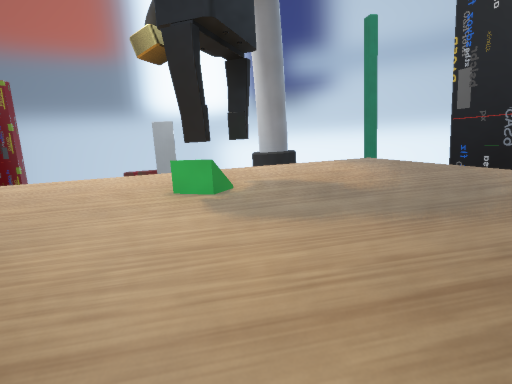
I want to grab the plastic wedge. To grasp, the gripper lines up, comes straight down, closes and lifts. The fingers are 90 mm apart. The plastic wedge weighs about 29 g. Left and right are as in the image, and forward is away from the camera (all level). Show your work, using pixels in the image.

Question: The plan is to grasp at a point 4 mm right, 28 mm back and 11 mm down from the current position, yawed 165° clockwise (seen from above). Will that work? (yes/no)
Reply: Open fingertips: (214, 155) and (229, 150)
Their height above the table: 37 mm
Way in: clear.
Between the pads: nothing. They close 5 mm short of it.
Answer: no
